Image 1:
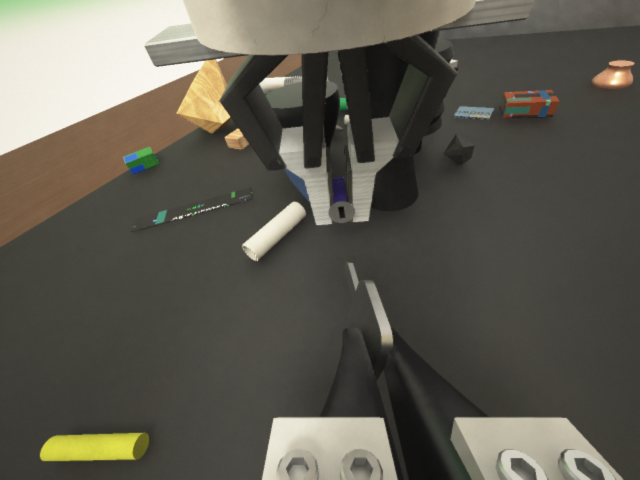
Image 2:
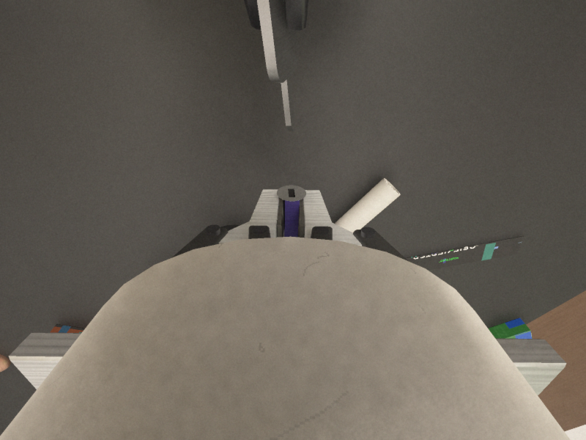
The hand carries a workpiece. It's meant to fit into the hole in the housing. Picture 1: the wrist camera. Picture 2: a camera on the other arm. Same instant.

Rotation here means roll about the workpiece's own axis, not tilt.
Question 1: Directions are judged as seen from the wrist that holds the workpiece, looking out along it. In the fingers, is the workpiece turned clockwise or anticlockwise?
Clockwise

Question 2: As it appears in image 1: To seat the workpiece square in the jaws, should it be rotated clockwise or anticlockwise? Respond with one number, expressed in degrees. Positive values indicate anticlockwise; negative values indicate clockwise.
9.5

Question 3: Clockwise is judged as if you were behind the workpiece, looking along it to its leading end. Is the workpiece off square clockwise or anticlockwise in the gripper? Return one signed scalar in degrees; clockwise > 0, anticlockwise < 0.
9.5
